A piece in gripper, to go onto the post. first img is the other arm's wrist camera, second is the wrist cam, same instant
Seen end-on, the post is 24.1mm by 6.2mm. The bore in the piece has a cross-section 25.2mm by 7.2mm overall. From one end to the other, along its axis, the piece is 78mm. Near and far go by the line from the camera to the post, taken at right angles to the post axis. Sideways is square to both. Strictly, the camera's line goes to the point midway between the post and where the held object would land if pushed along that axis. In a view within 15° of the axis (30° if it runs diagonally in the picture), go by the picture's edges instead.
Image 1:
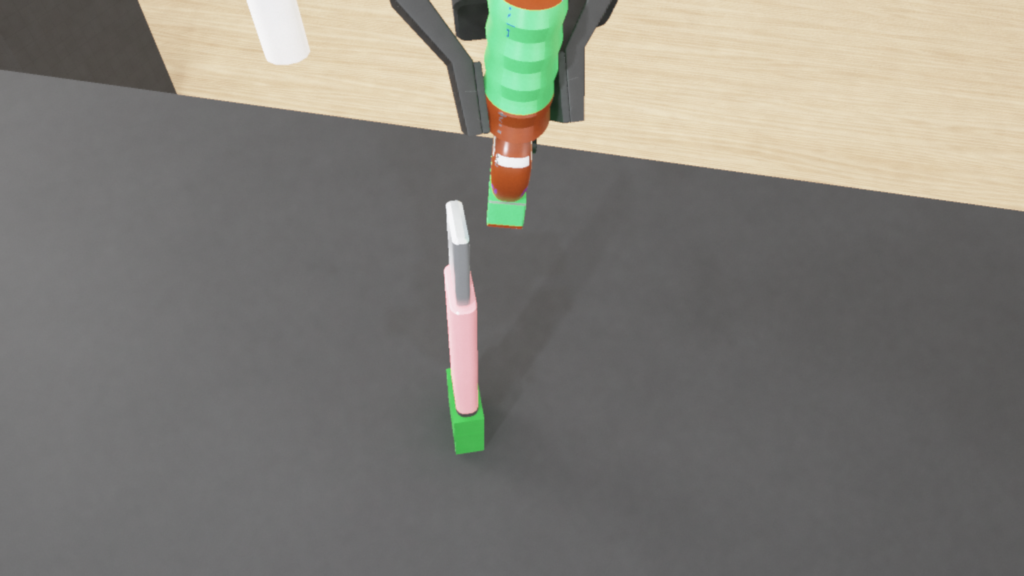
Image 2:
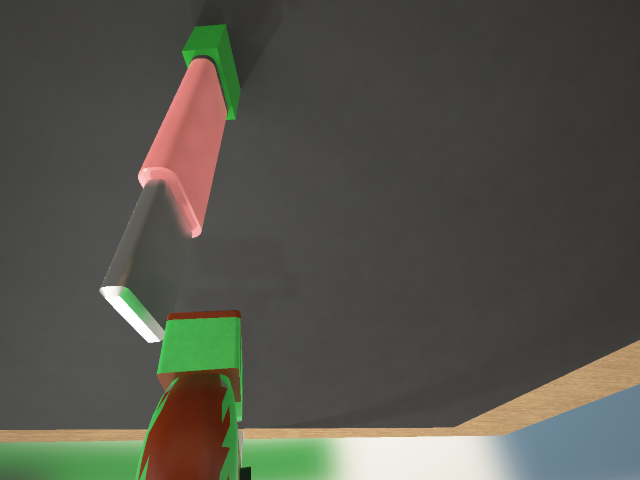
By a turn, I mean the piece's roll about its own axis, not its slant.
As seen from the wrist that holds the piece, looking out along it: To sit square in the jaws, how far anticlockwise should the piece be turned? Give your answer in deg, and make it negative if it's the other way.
13

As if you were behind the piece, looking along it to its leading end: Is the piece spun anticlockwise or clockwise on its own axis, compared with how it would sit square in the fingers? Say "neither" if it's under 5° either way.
Clockwise

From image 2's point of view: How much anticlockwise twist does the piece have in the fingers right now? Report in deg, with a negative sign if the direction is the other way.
-13
